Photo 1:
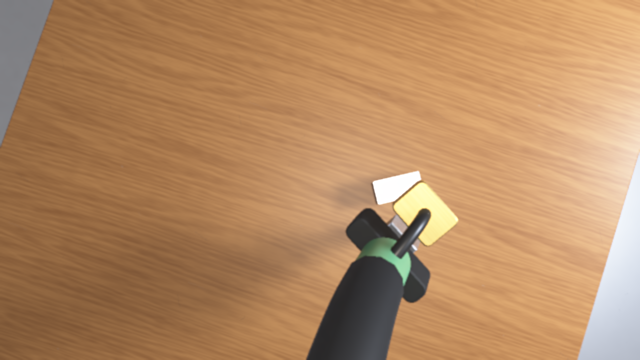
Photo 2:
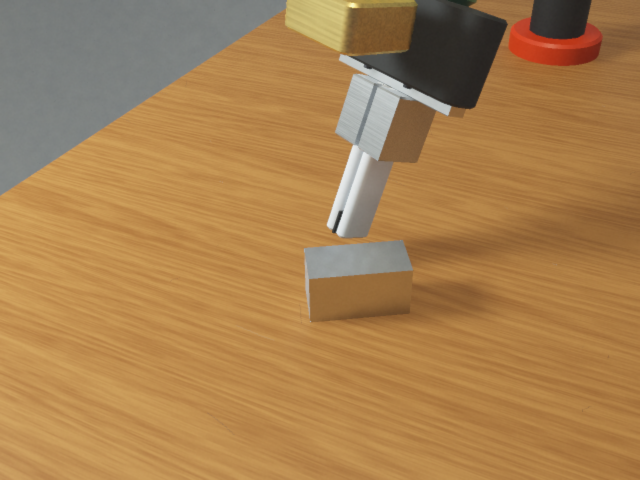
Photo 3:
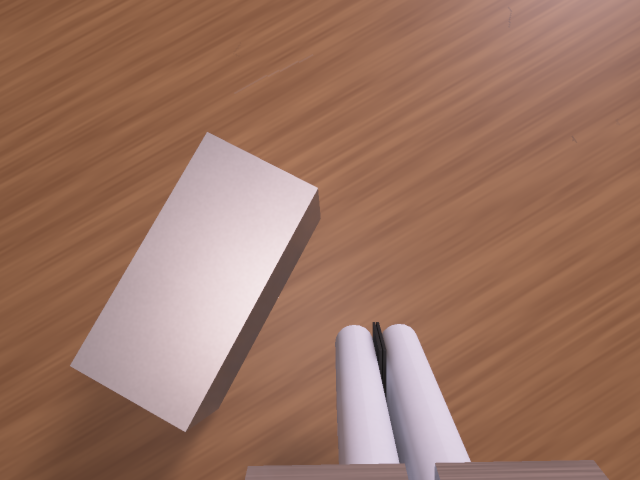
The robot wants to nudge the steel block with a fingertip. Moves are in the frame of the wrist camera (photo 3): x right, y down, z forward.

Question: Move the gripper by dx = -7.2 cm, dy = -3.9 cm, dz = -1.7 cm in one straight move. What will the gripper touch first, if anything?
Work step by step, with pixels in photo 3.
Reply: Path of the gripper's tip: (375, 370) to (16, 193)
Height above the table: 1.9 cm to 4.3 cm
After 1.9 cm, a finger hits the steel block at (261, 294).
Answer: The steel block

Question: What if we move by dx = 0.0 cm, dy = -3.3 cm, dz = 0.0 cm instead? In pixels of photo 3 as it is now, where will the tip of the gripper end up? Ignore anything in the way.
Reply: (375, 225)
